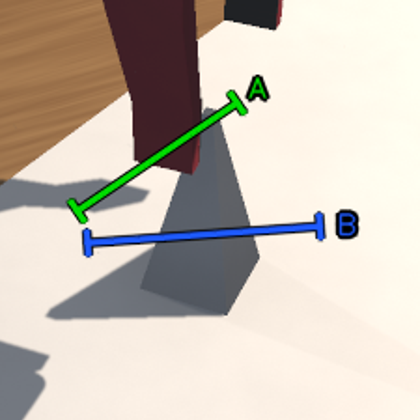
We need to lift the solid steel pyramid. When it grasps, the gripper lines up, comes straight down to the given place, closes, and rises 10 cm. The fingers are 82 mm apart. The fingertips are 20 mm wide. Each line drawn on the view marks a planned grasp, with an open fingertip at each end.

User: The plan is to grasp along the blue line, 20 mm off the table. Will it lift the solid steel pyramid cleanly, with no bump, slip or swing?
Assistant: Yes
